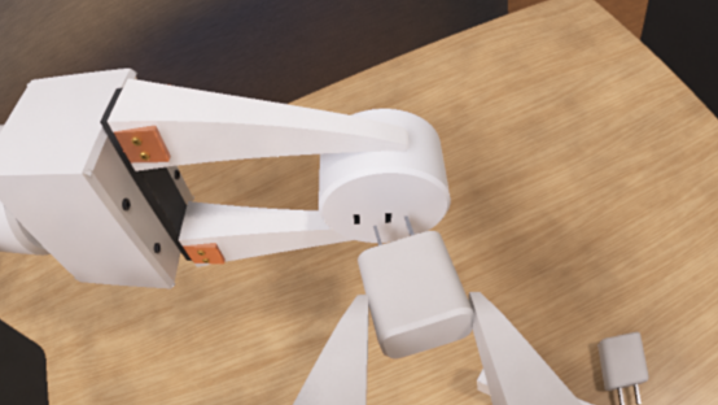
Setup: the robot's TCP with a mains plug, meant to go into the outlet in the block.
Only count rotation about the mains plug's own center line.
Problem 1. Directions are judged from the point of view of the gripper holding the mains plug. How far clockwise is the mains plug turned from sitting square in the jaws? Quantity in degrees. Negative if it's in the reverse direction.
-11
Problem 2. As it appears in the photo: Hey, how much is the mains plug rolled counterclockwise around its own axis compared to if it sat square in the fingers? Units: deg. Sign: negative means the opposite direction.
11
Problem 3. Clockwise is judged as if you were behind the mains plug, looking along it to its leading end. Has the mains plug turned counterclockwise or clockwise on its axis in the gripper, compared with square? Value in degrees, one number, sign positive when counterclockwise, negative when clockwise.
11
